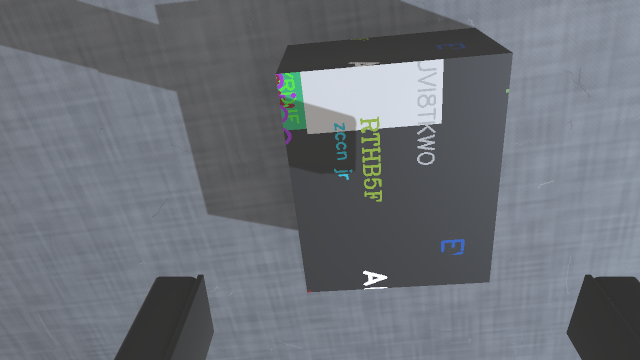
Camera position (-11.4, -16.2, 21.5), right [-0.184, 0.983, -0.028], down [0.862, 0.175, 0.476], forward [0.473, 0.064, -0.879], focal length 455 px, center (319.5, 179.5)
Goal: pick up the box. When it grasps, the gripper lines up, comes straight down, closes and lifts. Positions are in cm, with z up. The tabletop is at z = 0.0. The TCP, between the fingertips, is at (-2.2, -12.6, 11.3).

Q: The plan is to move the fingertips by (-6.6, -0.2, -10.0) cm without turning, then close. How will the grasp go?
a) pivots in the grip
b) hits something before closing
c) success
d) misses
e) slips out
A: e
